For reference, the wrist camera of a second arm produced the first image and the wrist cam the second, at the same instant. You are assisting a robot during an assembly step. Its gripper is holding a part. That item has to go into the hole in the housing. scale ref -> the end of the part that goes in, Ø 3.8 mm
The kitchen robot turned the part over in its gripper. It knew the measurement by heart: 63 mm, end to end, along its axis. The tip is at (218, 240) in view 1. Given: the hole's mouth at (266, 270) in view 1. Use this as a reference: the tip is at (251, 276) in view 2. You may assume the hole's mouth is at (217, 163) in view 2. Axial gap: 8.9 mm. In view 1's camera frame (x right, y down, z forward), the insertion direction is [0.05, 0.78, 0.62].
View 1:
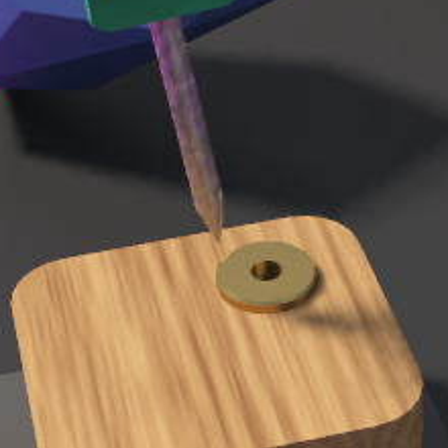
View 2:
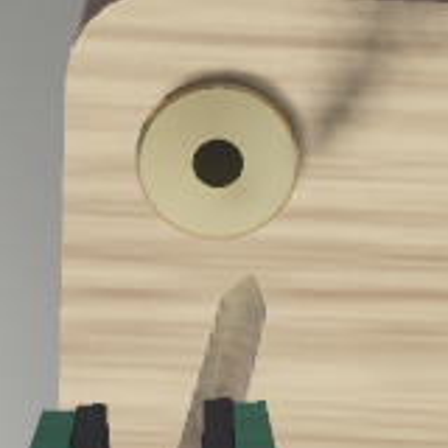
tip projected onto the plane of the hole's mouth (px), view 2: (249, 239)

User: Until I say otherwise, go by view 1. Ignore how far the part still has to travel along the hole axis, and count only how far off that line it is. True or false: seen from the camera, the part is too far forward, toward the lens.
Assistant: True
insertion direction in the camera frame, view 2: [-0.04, -0.30, 0.95]
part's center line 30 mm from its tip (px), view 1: (167, 33)
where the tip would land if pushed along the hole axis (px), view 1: (223, 293)
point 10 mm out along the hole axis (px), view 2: (218, 201)
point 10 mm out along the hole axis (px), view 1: (263, 211)

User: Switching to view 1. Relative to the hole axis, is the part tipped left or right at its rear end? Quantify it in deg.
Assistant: left, 8.0°

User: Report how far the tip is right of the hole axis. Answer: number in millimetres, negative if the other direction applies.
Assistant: -6.1

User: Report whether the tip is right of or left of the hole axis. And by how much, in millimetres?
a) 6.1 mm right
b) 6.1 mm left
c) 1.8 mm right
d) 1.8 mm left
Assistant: b

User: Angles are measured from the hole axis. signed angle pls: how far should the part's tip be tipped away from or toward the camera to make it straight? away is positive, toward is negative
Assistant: +6.4°

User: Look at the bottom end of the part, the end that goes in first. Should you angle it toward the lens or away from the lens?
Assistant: away
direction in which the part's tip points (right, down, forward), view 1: [0.20, 0.83, 0.53]

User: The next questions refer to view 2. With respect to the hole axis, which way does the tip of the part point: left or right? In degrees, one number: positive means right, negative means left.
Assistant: +8.2
